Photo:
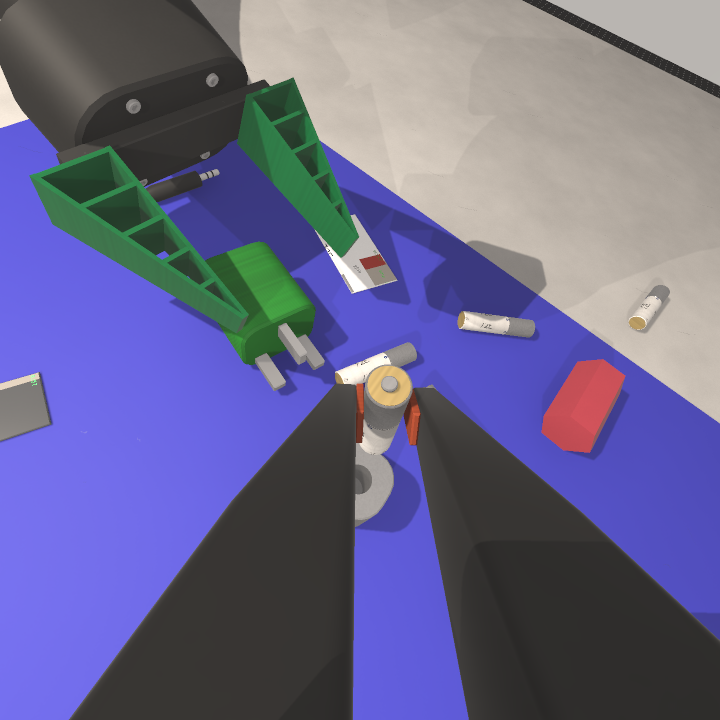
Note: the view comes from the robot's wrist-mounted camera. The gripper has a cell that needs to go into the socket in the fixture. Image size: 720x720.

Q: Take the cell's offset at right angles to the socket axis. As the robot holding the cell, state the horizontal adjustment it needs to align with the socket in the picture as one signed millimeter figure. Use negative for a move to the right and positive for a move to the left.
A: -1.7 mm
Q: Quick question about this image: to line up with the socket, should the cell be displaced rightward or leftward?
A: It should be displaced rightward.
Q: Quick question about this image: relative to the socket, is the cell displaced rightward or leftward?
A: It's displaced leftward.
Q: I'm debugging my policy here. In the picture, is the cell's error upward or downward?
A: Upward
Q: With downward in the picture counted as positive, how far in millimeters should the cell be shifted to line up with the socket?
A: +4.3 mm
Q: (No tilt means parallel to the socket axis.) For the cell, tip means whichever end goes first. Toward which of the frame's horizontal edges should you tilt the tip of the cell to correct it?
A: Toward the bottom edge
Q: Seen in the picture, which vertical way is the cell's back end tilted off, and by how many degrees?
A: Down, 3°
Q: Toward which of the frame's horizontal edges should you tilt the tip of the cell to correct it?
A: Toward the bottom edge
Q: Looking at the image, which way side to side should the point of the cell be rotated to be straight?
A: Left
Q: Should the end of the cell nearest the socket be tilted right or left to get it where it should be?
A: left
